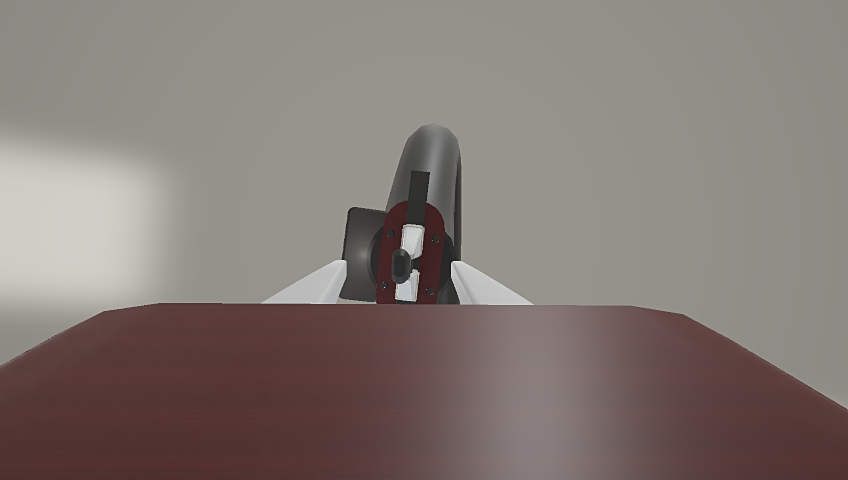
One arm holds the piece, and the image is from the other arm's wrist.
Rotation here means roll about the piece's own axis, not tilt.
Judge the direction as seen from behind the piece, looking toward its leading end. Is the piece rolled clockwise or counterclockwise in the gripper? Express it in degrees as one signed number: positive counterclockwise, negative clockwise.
-5
